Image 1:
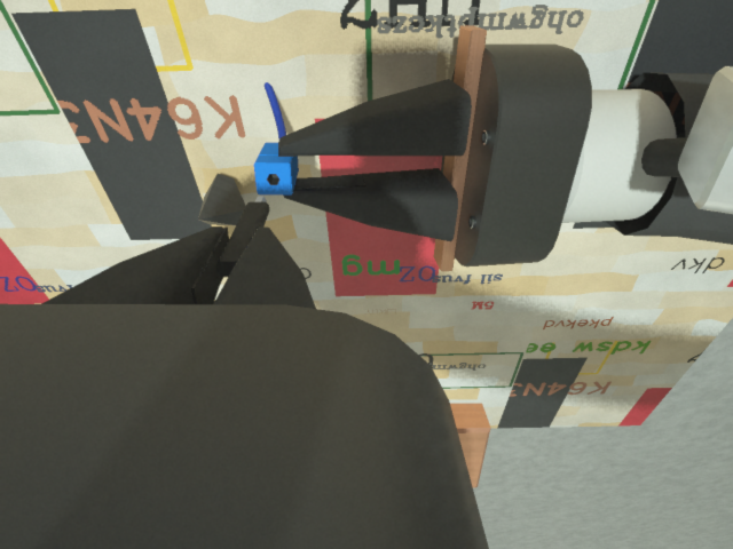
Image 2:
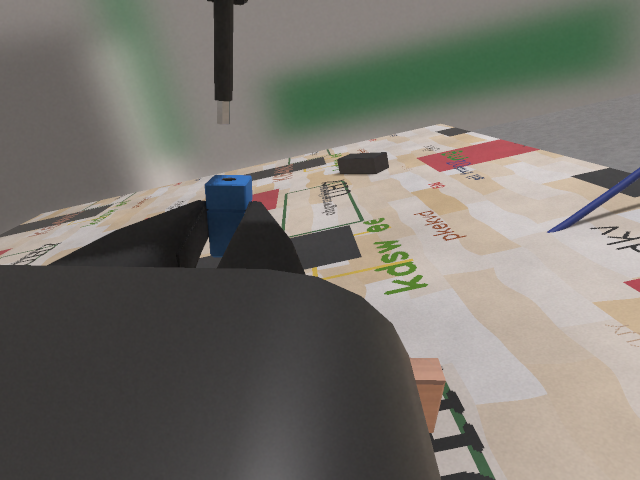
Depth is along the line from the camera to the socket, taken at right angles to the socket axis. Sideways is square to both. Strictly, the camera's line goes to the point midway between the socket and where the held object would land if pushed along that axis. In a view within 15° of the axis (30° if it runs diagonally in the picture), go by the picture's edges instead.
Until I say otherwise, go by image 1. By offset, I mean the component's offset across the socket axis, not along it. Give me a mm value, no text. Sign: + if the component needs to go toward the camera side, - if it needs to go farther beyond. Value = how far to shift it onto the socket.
1.6
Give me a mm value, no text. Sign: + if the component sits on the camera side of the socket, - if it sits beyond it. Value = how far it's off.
-1.6
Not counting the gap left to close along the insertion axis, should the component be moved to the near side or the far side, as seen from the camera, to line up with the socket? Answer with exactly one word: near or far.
near
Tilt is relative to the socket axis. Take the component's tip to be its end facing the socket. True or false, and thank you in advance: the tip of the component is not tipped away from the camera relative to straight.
False
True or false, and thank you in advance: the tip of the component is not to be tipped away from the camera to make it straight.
True
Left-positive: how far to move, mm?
-1.2 mm
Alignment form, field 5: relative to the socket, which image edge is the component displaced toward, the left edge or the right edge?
Left edge
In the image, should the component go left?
No
